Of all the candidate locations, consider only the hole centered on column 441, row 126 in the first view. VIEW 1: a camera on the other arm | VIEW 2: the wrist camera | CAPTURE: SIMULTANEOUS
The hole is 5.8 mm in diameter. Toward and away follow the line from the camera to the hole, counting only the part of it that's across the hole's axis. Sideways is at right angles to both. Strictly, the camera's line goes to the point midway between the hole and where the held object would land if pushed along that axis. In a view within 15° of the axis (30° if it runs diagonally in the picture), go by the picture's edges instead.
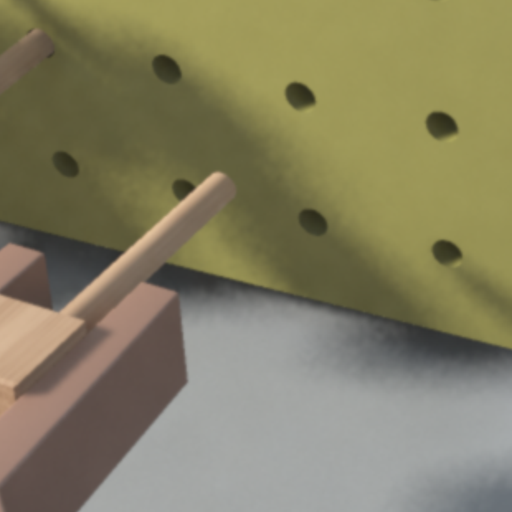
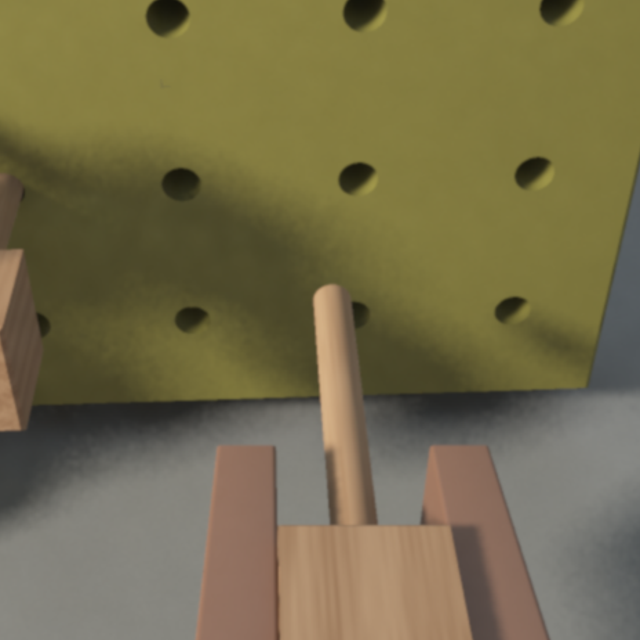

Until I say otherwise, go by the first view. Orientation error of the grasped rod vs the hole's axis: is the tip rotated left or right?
Right
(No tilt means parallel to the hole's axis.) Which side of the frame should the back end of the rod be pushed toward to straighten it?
Right
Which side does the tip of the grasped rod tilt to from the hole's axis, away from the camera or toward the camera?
Away
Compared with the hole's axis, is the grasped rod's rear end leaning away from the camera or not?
No
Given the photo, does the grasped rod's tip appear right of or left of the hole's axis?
Left
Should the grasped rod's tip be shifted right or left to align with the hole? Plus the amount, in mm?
20 mm right
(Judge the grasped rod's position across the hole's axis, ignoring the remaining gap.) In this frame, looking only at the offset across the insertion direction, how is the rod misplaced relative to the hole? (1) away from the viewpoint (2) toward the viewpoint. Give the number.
1
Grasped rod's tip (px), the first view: [222, 186]
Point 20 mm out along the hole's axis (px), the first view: [389, 192]
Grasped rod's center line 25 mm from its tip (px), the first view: [134, 267]
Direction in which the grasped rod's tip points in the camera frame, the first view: [0.38, -0.49, 0.78]
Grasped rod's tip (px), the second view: [332, 299]
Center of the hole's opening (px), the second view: [534, 173]
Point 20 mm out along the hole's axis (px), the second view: [569, 255]
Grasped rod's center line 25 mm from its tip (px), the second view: [344, 426]
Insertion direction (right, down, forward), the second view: [-0.02, -0.61, 0.79]
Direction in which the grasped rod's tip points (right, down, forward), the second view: [0.00, -0.57, 0.82]
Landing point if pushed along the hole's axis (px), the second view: [322, 221]
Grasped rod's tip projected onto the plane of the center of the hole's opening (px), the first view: [277, 128]
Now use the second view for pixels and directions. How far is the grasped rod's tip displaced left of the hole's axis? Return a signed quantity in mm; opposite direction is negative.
32
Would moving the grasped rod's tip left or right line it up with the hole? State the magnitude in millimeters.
32 mm right
